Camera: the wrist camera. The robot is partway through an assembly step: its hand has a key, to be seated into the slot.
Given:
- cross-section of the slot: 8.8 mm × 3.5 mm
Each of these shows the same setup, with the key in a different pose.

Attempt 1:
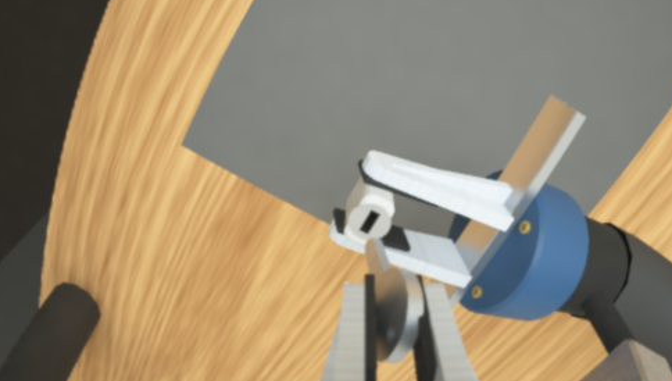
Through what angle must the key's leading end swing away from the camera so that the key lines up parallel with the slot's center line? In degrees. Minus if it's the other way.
1
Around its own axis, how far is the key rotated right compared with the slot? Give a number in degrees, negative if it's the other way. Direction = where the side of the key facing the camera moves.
-6
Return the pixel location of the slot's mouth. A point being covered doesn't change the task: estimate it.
(369, 222)
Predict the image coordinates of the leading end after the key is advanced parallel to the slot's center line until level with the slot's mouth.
(369, 218)
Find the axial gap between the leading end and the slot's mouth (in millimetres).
15.1

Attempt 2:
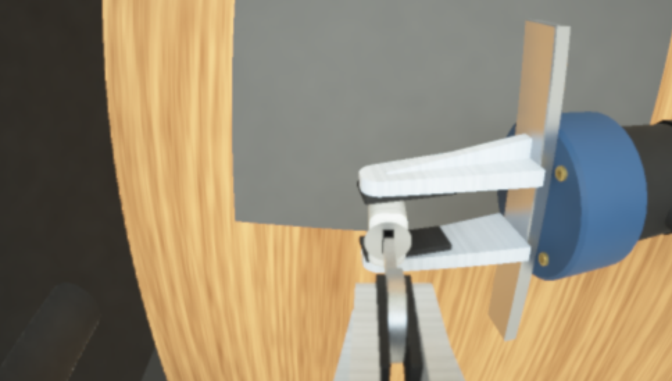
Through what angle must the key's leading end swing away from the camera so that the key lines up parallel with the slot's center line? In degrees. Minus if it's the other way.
0
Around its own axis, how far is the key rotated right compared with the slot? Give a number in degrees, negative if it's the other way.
0
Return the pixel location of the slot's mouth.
(387, 241)
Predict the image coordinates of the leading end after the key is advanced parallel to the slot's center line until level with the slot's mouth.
(387, 241)
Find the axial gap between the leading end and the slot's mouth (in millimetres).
1.3

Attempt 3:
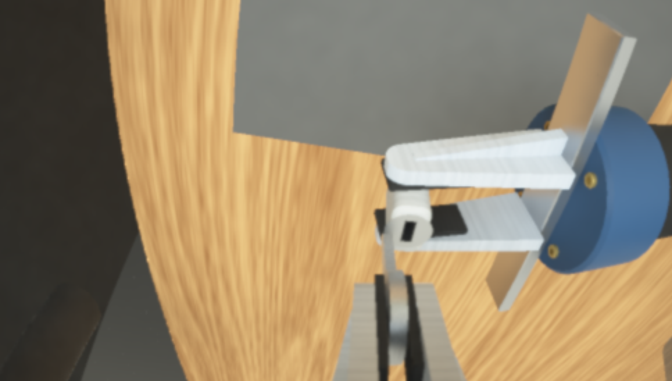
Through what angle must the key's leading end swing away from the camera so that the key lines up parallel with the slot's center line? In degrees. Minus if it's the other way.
-9
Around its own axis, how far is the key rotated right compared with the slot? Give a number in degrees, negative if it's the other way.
-4
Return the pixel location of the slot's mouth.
(408, 231)
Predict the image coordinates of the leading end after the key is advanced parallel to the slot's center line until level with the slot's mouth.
(385, 237)
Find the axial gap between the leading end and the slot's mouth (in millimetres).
0.4

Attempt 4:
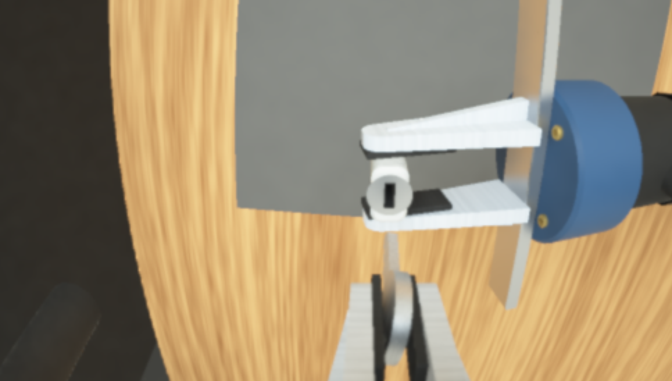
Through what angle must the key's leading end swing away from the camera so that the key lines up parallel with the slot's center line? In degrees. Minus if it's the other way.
7
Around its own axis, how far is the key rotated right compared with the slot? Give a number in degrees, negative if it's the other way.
10
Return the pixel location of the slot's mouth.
(389, 195)
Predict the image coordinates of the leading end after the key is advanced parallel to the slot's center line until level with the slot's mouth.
(387, 219)
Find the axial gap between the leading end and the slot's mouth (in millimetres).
10.5

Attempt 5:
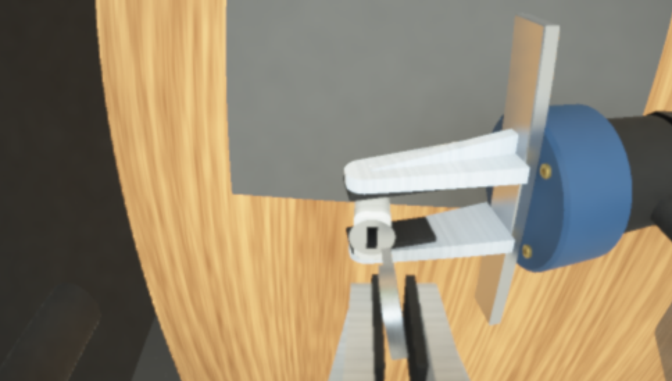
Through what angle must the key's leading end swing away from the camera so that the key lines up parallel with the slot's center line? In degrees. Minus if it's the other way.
-15
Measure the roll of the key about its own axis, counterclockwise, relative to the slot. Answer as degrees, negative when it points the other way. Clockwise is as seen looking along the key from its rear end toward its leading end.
10
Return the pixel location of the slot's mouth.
(372, 237)
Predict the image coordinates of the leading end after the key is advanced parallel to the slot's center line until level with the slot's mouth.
(386, 243)
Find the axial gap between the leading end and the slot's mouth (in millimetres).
6.0
